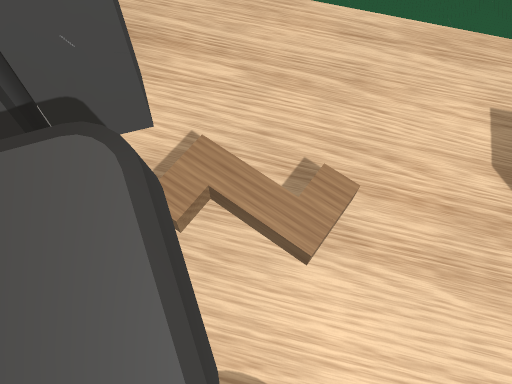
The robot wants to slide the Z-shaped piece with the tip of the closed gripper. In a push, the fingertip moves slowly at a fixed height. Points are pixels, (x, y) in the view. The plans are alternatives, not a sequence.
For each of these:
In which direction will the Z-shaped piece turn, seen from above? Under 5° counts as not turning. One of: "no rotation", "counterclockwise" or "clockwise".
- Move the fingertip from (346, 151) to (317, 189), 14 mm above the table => clockwise
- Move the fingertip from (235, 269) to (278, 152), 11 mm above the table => counterclockwise
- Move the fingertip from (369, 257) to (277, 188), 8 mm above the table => counterclockwise
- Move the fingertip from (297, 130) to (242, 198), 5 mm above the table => counterclockwise
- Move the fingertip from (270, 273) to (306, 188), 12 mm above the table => counterclockwise
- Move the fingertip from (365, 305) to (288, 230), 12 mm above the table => no rotation
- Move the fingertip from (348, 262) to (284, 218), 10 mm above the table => no rotation
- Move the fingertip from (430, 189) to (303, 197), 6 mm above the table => no rotation
